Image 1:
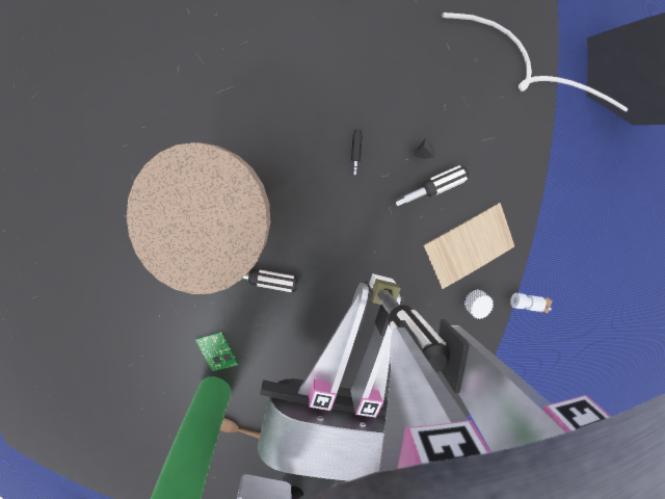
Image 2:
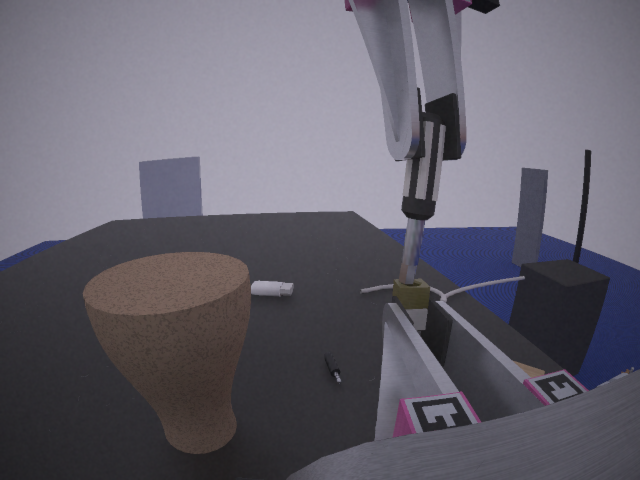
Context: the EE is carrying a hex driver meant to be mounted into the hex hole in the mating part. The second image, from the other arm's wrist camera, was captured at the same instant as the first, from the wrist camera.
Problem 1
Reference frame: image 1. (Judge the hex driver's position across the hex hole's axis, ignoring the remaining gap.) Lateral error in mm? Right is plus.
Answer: -3 mm
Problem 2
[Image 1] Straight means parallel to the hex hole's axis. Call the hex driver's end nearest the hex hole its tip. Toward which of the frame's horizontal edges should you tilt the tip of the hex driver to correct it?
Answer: Toward the bottom edge
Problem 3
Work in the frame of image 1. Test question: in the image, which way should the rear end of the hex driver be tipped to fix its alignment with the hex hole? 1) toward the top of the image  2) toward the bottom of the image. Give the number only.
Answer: 1
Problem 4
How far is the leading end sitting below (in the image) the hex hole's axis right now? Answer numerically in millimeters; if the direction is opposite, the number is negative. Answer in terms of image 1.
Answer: -1
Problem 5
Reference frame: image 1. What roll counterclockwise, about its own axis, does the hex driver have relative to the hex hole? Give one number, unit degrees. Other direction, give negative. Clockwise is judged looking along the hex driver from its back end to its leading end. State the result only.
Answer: +5.5
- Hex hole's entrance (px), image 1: [386, 295]
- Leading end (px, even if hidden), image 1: [382, 294]
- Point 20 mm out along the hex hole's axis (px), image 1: [394, 306]
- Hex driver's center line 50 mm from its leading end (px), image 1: [410, 330]
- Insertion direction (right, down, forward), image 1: [-0.06, -0.20, 0.98]
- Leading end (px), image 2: [406, 282]
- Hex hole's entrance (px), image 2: [411, 283]
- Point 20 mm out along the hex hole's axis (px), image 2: [414, 243]
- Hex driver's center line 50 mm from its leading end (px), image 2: [421, 181]
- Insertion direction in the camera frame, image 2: [0.00, 0.98, 0.19]
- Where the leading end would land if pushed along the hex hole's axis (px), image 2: [405, 283]
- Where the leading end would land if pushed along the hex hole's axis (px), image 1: [382, 294]
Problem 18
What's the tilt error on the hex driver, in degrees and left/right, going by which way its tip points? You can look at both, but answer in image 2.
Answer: 5.9° left
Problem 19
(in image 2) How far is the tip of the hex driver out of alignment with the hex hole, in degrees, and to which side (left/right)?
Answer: 5.9 degrees, left
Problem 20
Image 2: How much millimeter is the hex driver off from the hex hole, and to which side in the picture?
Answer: 3 mm to the left
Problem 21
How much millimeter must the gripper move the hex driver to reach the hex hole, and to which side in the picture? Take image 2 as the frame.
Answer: 3 mm to the right
